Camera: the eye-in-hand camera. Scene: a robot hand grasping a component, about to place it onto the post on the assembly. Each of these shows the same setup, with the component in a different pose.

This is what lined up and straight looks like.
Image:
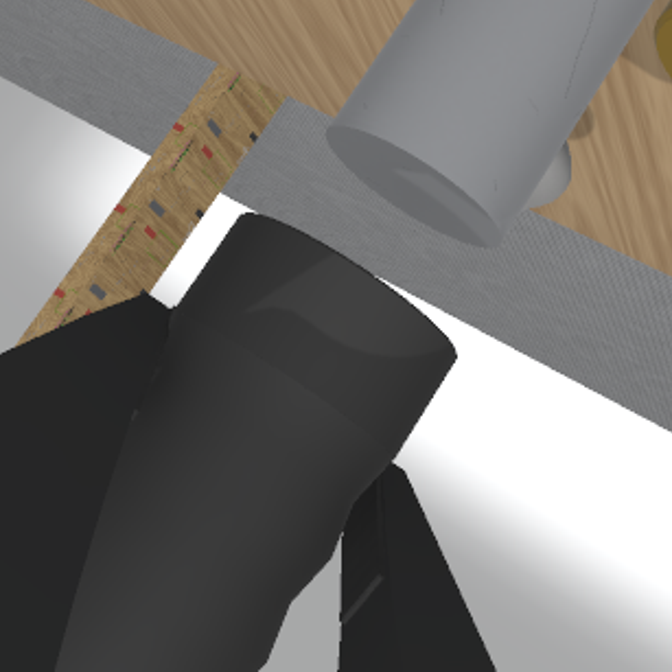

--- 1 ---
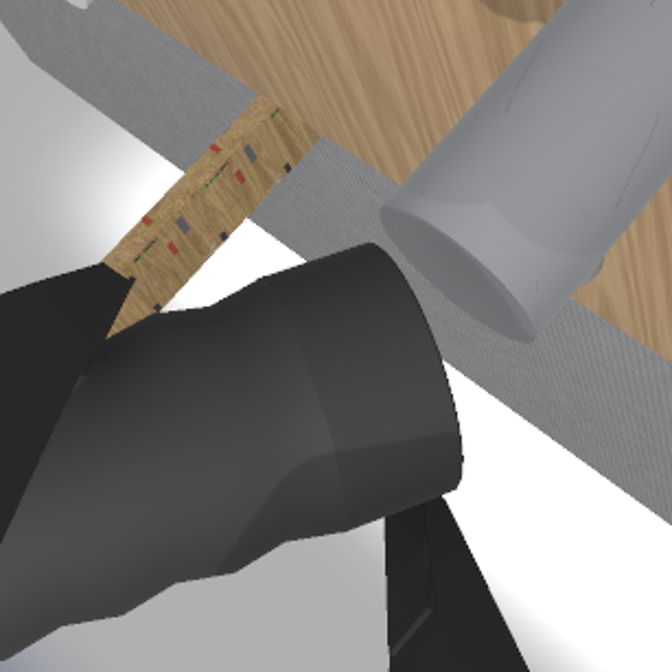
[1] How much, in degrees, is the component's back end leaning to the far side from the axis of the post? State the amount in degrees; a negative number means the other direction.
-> -5
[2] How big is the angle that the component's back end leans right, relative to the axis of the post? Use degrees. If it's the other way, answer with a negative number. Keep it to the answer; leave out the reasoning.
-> -29
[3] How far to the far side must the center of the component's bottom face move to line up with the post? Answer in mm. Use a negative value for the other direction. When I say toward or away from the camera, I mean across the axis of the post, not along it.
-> +4.5
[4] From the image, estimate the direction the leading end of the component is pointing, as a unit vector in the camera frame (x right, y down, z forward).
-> [0.93, -0.29, 0.25]

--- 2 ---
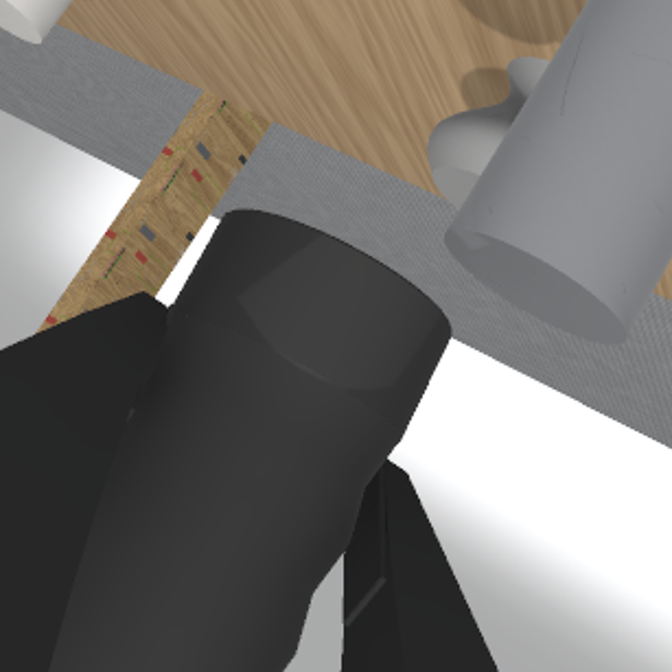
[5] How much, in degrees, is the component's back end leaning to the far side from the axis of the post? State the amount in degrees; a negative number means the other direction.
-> -3
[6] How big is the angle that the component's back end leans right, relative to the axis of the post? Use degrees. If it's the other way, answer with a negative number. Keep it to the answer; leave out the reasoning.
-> +5
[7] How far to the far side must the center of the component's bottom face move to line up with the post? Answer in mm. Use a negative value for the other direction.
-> +1.0
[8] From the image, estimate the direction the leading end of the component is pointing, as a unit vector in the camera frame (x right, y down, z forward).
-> [0.45, -0.83, 0.33]

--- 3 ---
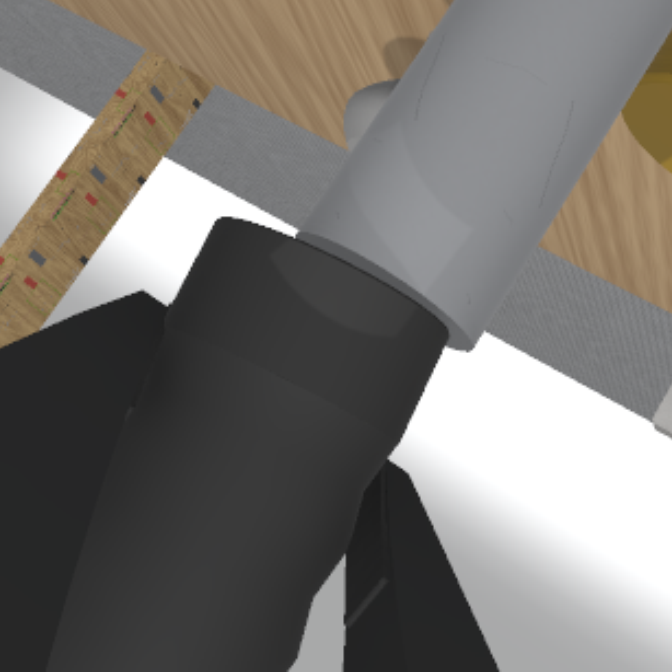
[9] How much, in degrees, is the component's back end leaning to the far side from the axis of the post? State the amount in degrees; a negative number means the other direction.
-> +2
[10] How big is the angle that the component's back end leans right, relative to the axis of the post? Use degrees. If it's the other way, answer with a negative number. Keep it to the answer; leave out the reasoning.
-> +7
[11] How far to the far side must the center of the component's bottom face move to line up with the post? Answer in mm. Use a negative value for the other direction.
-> +1.4
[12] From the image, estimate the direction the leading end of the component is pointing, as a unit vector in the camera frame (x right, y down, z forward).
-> [0.44, -0.87, 0.23]

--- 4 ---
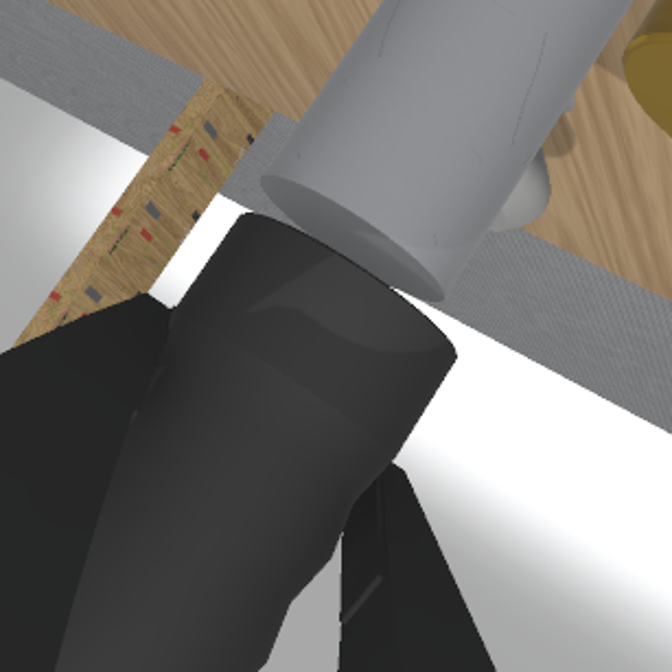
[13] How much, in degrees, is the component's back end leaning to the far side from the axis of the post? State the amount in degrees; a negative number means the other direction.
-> 0
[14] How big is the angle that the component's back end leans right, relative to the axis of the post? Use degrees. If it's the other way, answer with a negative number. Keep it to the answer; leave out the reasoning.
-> 0
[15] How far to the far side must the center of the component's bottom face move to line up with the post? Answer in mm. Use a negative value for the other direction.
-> -6.0
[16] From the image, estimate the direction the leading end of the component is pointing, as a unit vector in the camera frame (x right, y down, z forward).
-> [0.54, -0.80, 0.25]

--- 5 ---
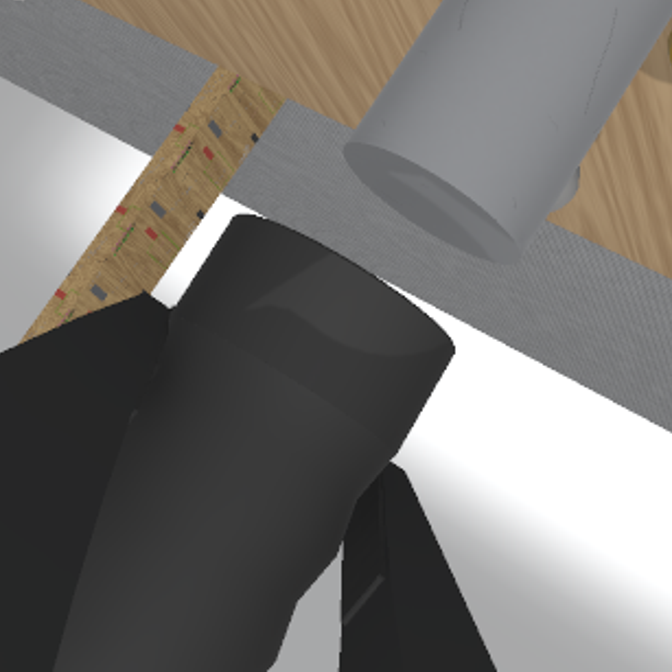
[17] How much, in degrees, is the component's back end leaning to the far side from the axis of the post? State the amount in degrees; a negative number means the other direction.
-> 0
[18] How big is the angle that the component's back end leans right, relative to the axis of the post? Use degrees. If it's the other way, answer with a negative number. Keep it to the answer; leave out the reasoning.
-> +2
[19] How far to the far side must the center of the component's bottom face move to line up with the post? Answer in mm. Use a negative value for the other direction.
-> -0.7
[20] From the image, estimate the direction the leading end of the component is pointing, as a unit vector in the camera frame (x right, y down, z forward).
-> [0.51, -0.82, 0.25]

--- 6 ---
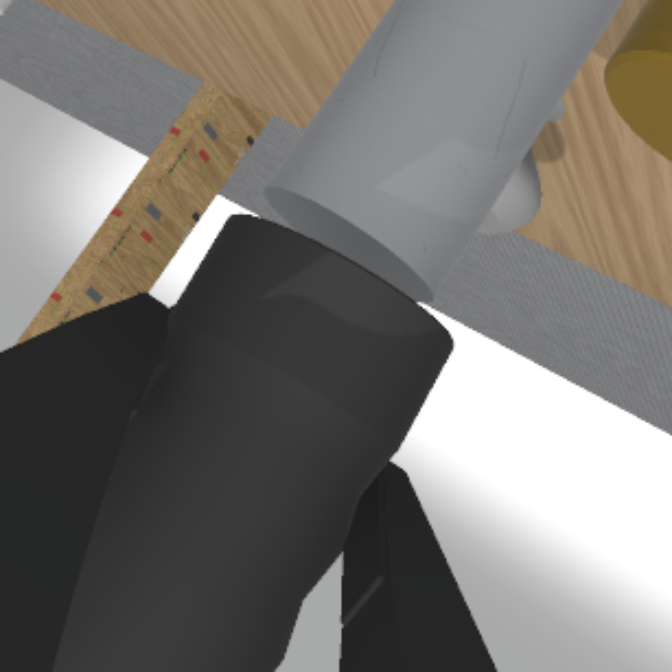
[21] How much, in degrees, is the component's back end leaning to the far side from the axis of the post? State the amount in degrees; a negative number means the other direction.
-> 0
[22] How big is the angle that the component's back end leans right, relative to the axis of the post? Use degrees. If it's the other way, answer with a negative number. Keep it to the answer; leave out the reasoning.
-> +3
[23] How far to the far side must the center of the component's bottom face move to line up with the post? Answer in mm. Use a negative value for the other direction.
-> +6.2
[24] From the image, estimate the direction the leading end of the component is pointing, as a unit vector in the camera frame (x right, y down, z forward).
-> [0.49, -0.83, 0.25]
